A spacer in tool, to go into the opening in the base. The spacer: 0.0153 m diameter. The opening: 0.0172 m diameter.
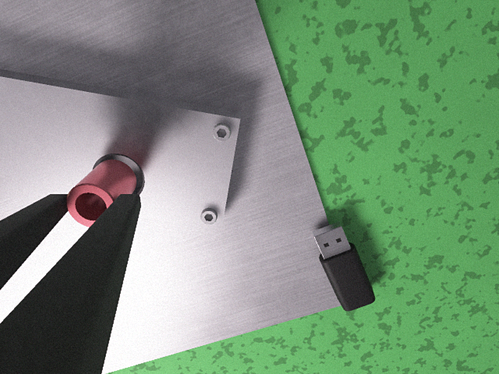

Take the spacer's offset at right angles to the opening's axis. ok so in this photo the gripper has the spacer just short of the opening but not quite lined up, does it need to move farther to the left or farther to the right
farther to the right
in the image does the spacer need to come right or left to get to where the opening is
right
